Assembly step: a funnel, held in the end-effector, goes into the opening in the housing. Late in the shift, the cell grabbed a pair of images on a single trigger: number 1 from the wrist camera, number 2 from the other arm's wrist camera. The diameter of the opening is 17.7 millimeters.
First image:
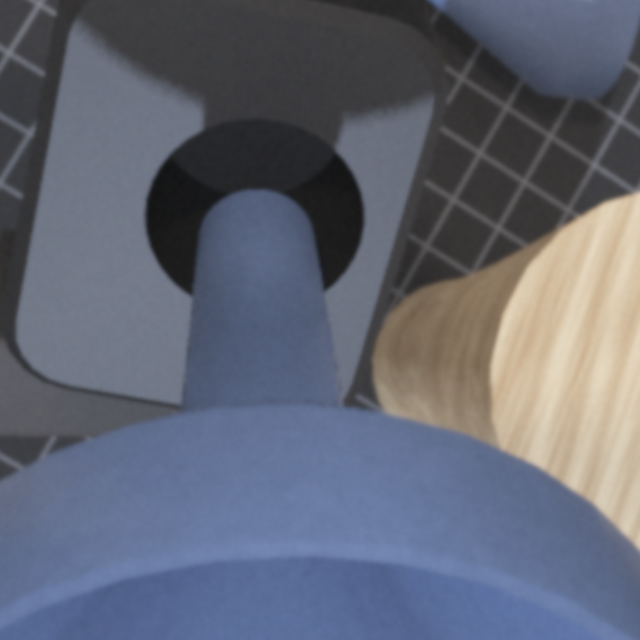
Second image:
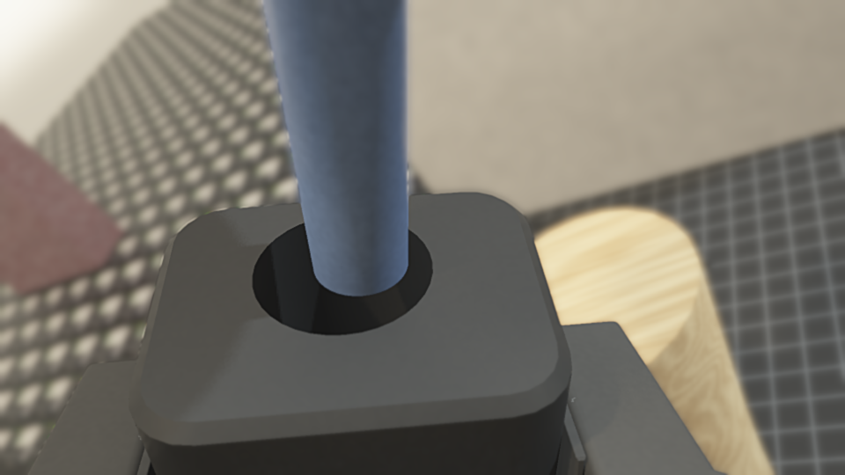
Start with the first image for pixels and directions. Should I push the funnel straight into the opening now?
Yes. It's lined up and straight, so push it straight in.
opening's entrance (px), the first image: [255, 219]
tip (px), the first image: [256, 241]
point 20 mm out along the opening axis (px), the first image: [258, 345]
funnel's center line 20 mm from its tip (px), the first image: [261, 370]
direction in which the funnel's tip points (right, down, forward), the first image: [-0.09, -0.50, 0.86]
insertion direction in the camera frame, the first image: [-0.09, -0.50, 0.86]
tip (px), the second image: [360, 263]
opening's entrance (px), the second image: [342, 269]
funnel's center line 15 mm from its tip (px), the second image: [348, 132]
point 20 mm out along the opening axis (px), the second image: [322, 87]
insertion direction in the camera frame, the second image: [0.02, 0.77, 0.64]
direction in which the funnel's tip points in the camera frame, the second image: [0.02, 0.77, 0.63]
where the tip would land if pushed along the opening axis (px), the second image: [361, 264]
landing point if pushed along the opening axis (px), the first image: [256, 240]

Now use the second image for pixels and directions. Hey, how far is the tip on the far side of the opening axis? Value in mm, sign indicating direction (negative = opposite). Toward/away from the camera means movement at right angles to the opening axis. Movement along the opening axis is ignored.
+0.4

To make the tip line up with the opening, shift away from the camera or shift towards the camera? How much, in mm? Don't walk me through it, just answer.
0.4 mm towards
